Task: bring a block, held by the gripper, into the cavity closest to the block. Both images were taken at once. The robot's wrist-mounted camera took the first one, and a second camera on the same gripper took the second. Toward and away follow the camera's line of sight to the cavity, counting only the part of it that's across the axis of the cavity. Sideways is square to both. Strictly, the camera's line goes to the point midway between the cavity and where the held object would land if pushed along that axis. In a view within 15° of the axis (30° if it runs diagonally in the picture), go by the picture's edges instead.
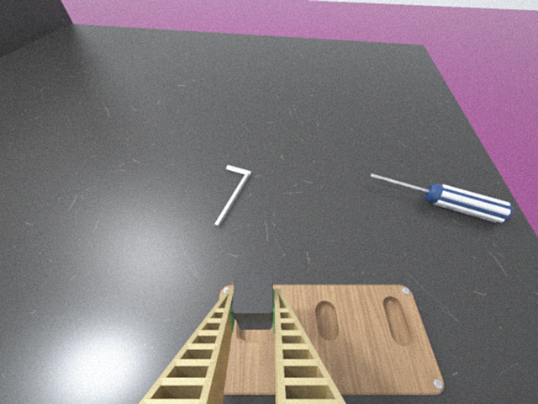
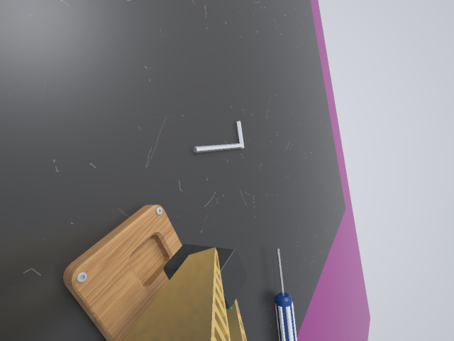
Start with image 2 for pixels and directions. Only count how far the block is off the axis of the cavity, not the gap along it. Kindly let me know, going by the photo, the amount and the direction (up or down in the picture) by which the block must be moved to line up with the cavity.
Up, 1.3 mm

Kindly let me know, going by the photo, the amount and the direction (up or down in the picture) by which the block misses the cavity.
Down, 1.3 mm

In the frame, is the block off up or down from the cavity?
down
